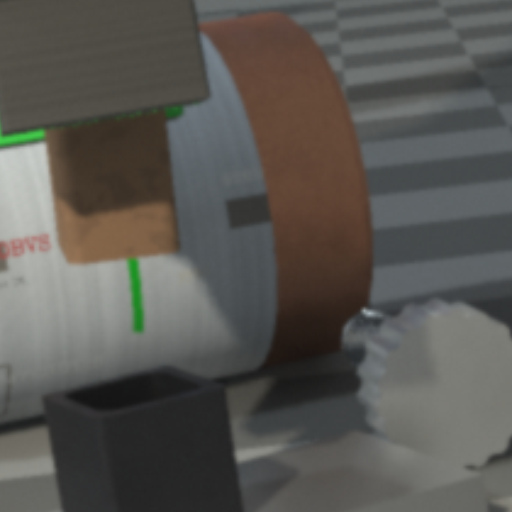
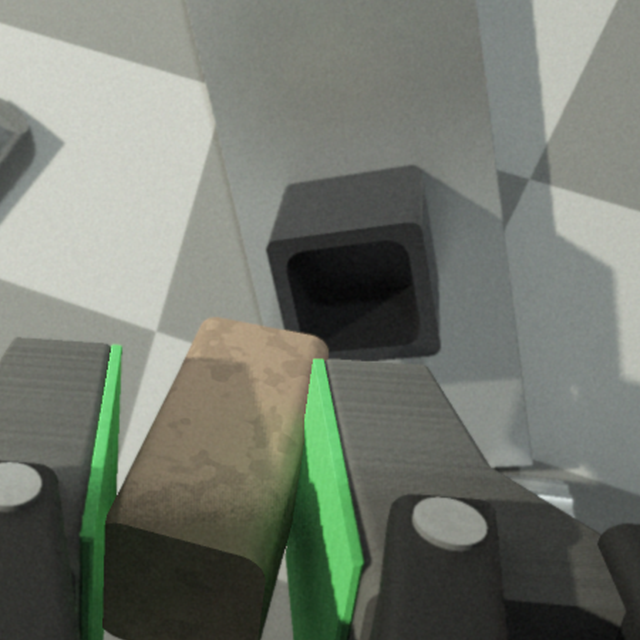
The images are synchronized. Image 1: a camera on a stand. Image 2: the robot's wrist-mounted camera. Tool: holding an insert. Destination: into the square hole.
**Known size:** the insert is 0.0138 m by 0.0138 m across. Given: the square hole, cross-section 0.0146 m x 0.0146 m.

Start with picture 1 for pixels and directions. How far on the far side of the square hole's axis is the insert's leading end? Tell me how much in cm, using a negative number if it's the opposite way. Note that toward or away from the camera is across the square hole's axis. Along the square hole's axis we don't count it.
-0.86
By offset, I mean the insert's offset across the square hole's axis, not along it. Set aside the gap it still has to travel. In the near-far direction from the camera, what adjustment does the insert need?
Move it farther from the camera.
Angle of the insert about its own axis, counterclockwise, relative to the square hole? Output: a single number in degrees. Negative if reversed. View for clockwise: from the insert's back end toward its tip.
-17
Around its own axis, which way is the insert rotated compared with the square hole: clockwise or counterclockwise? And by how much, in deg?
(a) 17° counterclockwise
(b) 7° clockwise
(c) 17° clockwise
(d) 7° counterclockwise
c
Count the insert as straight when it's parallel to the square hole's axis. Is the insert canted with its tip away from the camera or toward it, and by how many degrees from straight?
Tip away from the camera, 4°
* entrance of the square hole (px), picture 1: [132, 391]
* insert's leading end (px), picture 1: [118, 246]
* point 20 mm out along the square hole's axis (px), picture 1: [107, 237]
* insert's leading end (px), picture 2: [259, 379]
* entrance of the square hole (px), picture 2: [353, 298]
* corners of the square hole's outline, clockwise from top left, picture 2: [282, 253], [406, 237], [423, 343], [304, 354]
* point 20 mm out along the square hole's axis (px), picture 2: [341, 388]
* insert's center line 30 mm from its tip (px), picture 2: [183, 581]
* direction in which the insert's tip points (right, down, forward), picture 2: [0.36, -0.48, 0.80]
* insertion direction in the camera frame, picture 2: [0.29, -0.46, 0.84]
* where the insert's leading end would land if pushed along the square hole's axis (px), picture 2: [281, 290]
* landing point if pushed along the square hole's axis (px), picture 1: [144, 405]
